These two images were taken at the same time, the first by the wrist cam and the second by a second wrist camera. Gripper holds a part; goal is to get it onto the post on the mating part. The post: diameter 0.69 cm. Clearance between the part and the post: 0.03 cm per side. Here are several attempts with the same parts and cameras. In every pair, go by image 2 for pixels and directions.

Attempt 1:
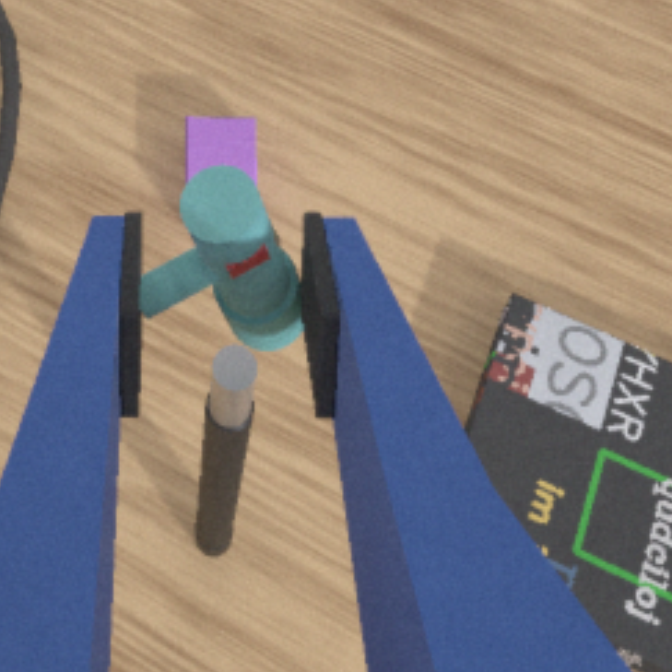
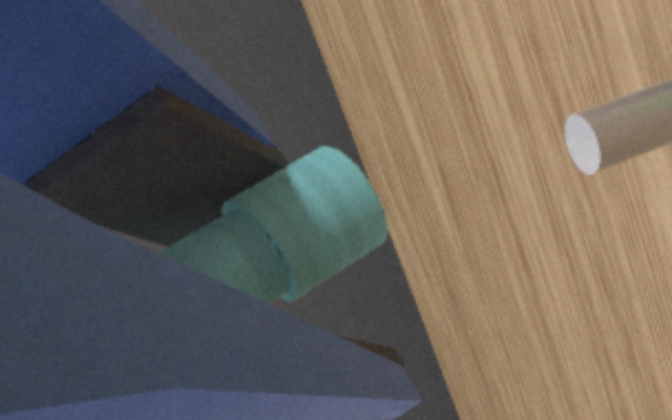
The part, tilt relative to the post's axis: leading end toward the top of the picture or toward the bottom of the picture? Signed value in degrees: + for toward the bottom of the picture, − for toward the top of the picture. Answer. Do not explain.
-10
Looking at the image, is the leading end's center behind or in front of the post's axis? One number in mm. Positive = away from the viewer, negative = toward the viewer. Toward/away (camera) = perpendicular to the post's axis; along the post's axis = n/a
0.9
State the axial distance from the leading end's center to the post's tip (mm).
26.8 mm

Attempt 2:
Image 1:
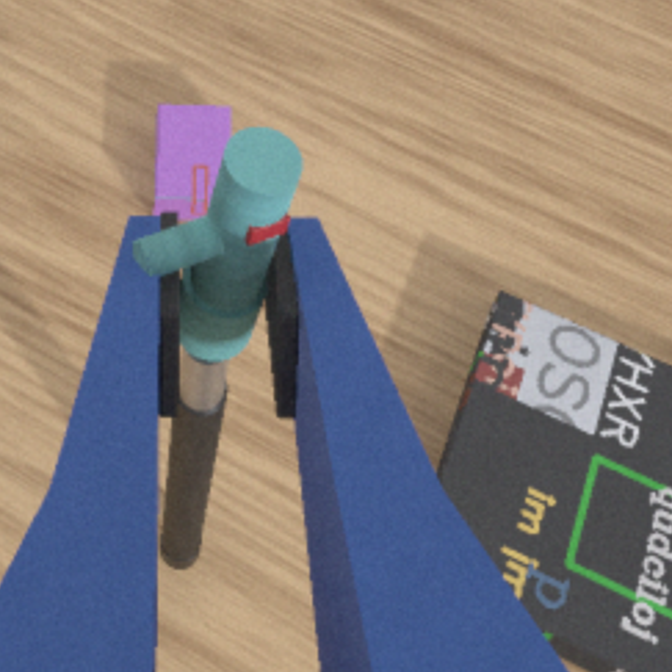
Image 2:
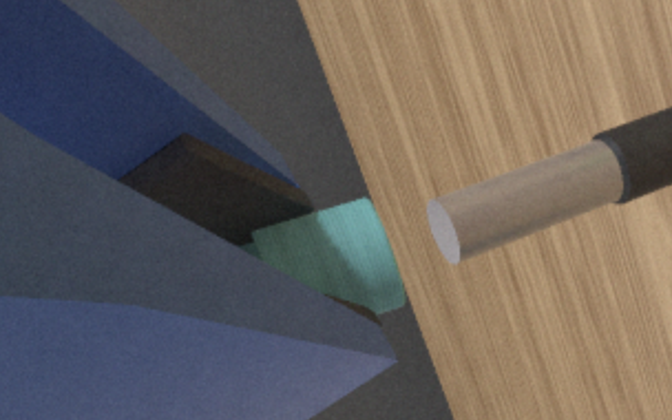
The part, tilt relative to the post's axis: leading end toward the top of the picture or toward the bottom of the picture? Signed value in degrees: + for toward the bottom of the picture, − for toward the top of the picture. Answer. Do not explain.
3
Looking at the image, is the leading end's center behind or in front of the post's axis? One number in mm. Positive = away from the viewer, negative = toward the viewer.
0.1
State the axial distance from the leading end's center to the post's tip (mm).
6.3 mm

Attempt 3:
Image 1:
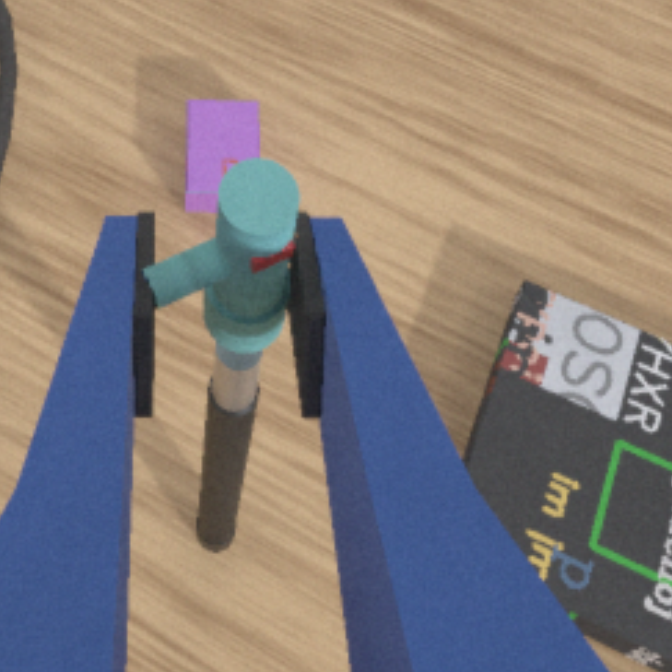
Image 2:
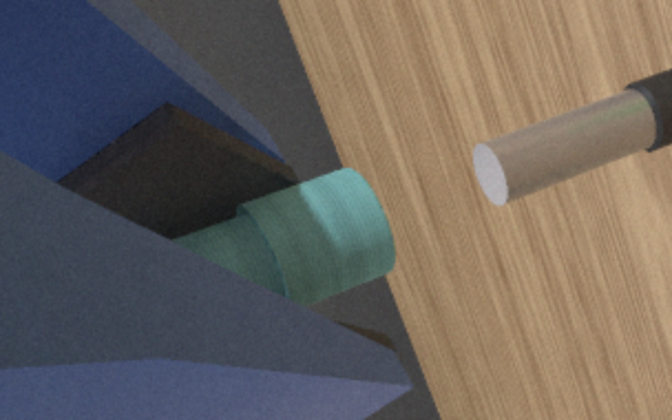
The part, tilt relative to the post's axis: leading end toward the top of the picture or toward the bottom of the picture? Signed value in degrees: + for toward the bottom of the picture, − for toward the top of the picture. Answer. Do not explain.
0
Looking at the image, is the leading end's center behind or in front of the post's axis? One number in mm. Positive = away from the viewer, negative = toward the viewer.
0.0
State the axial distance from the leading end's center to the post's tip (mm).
14.3 mm

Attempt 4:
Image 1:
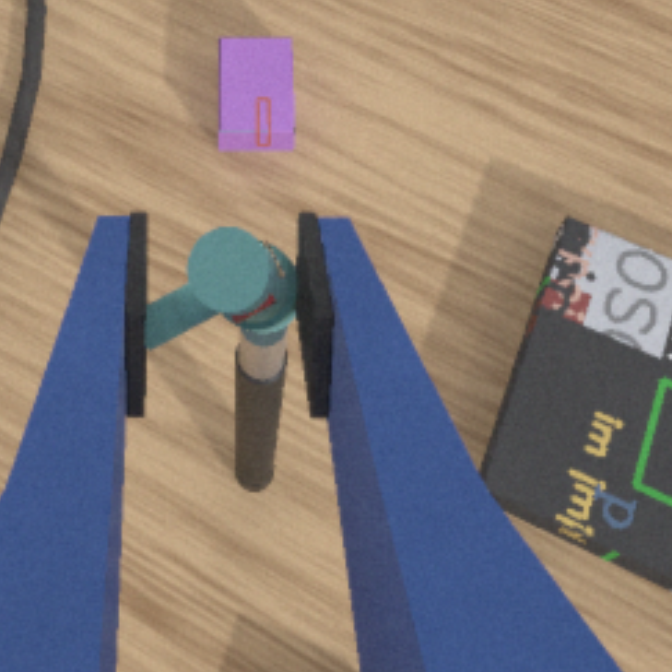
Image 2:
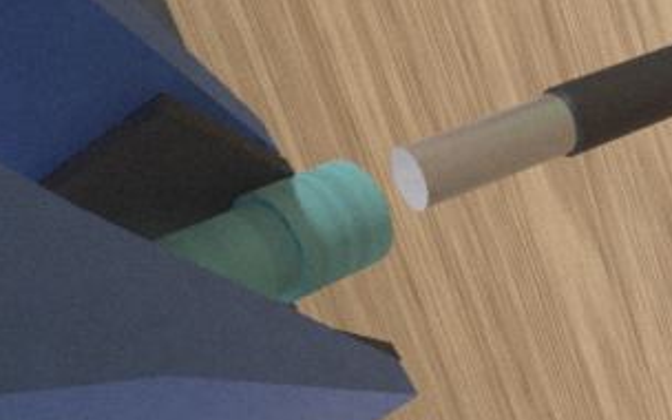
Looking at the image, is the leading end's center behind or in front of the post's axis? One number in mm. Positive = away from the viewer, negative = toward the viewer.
2.4
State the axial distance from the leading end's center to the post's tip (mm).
5.8 mm

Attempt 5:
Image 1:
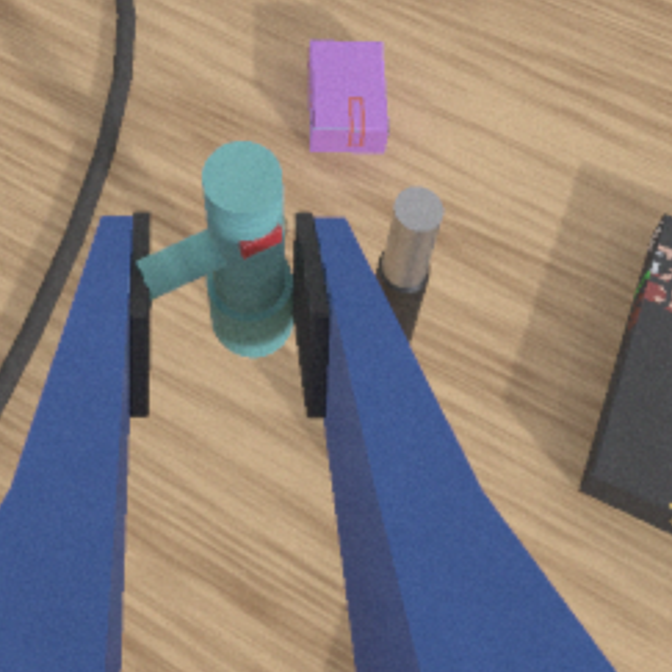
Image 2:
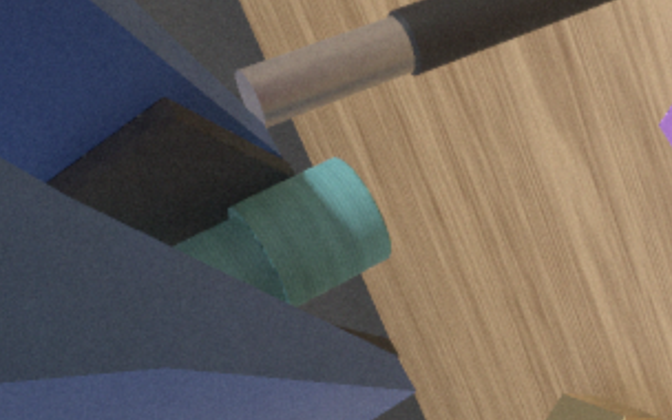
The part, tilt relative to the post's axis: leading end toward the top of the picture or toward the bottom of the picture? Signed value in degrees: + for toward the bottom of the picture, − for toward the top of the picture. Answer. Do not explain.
-3
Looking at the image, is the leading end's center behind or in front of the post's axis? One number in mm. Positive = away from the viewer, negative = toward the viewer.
-24.9
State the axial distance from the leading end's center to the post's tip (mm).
0.5 mm
